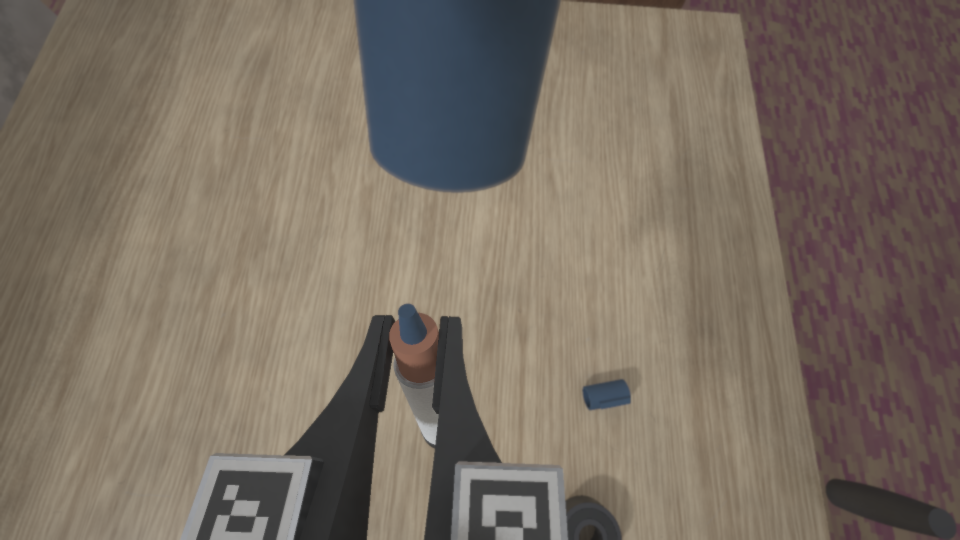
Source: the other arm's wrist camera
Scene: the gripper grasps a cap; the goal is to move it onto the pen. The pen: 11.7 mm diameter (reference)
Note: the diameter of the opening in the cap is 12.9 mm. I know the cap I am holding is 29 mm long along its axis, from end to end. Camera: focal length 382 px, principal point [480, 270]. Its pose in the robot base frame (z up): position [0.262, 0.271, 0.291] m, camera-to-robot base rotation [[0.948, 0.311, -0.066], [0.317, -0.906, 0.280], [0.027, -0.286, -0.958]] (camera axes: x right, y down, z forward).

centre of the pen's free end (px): [406, 310]
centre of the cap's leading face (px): [449, 147]
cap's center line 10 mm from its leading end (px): [455, 46]
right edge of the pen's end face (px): [415, 308]
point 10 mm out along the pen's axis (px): [397, 279]
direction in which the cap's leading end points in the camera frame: [-0.11, 0.67, 0.73]
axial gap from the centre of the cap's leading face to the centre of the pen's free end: 40 mm
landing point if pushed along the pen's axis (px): [467, 334]
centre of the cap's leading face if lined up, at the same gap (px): [348, 123]

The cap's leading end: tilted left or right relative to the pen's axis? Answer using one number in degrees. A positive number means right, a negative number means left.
-8

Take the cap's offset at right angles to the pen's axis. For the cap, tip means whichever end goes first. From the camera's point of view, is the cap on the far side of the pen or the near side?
The near side

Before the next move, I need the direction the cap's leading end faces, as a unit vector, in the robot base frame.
[0.06, -0.44, -0.90]

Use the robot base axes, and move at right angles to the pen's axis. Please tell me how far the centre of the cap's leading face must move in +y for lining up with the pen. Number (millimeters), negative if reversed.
1

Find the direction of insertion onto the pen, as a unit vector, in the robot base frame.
[0.17, -0.35, -0.92]

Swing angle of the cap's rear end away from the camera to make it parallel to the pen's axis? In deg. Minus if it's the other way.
-1
